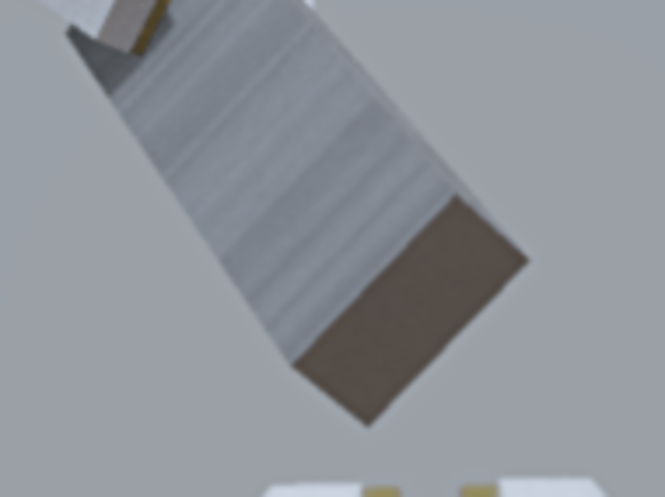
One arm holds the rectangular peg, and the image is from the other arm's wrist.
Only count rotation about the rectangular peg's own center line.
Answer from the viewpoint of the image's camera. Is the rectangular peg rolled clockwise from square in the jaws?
Yes
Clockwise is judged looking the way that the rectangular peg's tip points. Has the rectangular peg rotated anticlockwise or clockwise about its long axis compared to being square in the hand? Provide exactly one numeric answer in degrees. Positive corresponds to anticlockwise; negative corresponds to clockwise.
17
